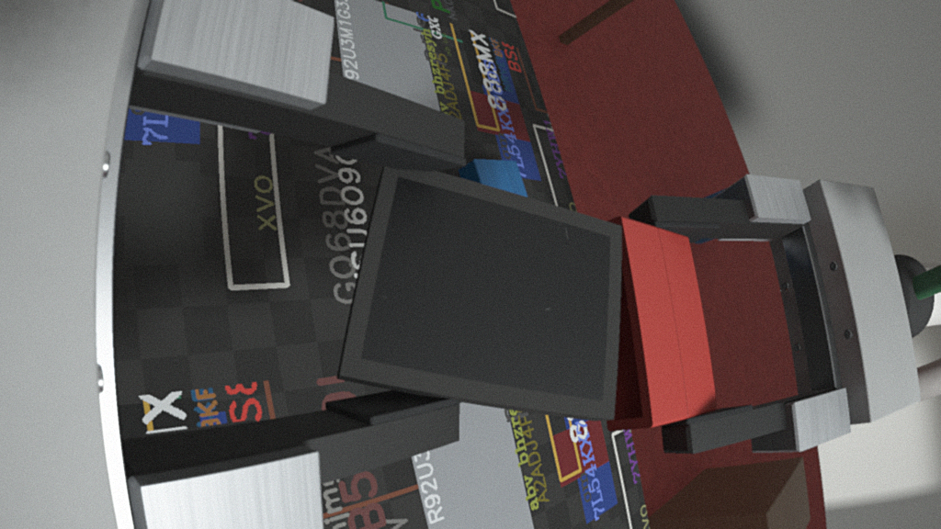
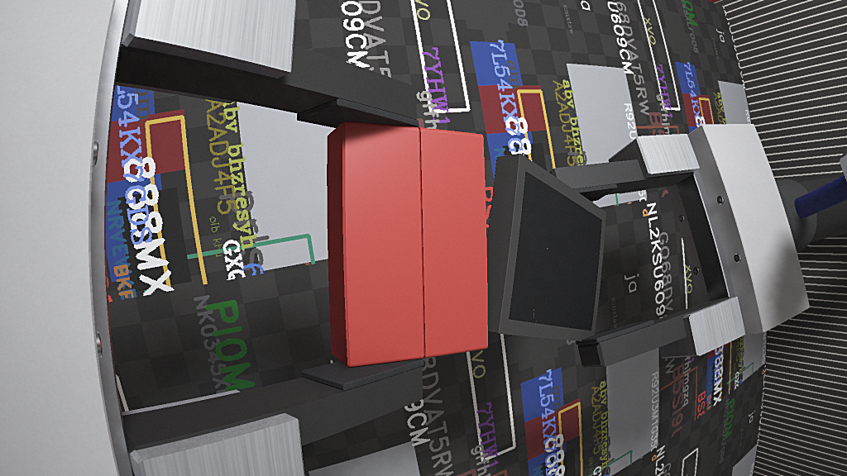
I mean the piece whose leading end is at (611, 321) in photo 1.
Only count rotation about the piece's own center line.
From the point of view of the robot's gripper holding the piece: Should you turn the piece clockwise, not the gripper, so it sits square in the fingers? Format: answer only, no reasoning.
Yes
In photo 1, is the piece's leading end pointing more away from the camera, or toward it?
Away
